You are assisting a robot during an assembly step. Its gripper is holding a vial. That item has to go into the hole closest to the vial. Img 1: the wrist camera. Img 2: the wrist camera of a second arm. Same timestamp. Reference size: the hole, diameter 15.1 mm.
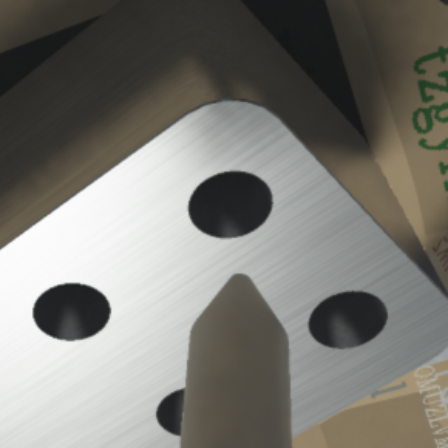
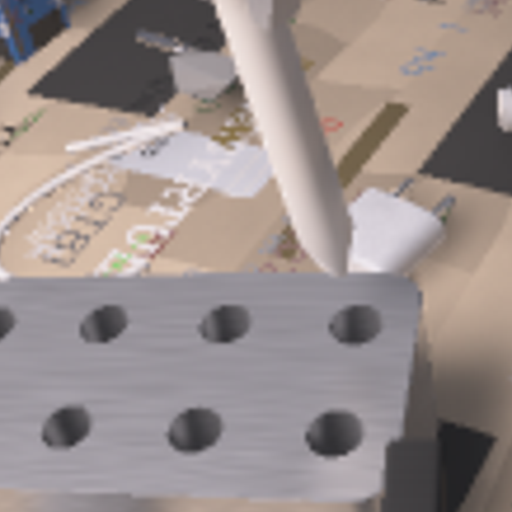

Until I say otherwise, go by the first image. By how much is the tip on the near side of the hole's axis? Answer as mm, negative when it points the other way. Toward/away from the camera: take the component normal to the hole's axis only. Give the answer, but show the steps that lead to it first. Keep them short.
The first image: tip at (240, 281), hole at (230, 205)
The second image: tip at (340, 273), hole at (356, 324)
Let g be the gap along the axis, d the offset away from the first image's camera, and s the offset to the right in the first image
s ≈ -1.9 mm
In the first image it looks 12.1 mm out along the axis: 0.63 g + 0.78 d + 0.01 s = 12.1
In the second image it looks 14.0 mm out along the axis: 0.69 g - 0.54 d - 0.47 s = 14.0
Solving: g = 19.1 mm, d = 0.1 mm
Final answer: -0.1
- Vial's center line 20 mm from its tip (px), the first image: (237, 376)
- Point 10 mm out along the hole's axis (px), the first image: (240, 241)
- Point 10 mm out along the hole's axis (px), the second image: (351, 299)
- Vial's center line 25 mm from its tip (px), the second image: (313, 195)
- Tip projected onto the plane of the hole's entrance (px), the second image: (350, 323)
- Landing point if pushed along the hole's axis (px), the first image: (220, 209)
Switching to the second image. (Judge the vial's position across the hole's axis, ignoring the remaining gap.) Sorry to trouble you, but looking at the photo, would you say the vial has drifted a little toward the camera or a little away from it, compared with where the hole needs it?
away
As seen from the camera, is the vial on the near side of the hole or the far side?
far
